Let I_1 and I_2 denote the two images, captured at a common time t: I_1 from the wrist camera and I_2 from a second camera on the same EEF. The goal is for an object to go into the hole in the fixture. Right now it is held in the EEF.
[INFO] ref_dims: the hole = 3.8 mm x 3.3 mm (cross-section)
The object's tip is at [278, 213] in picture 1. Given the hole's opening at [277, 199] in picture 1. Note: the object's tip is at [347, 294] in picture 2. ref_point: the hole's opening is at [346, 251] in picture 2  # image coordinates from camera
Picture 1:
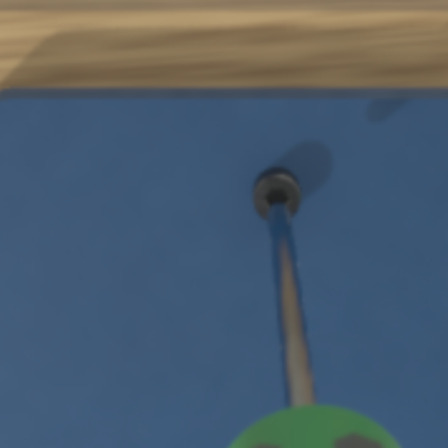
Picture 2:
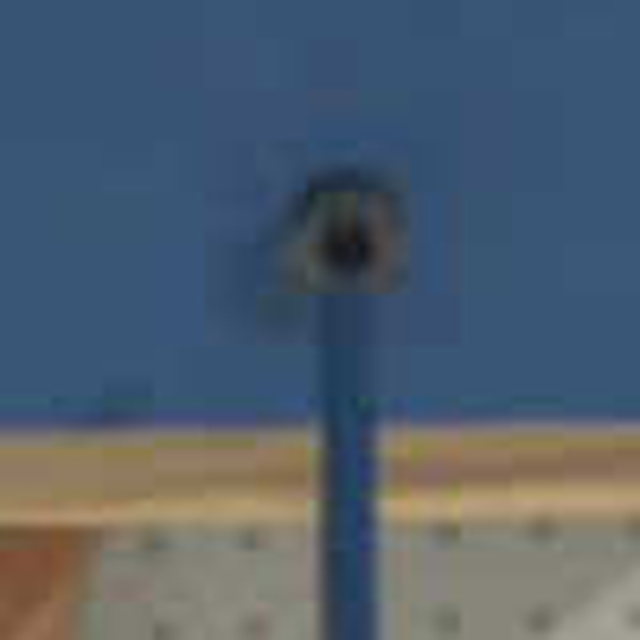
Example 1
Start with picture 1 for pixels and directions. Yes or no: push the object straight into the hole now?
Yes. It's lined up and straight, so push it straight in.
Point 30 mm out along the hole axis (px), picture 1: [284, 266]
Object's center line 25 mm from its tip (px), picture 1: [285, 271]
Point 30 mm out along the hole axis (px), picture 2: [348, 453]
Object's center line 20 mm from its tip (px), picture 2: [348, 430]
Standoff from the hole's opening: 6.9 mm
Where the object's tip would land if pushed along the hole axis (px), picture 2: [346, 252]
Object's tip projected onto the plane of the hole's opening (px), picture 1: [277, 199]
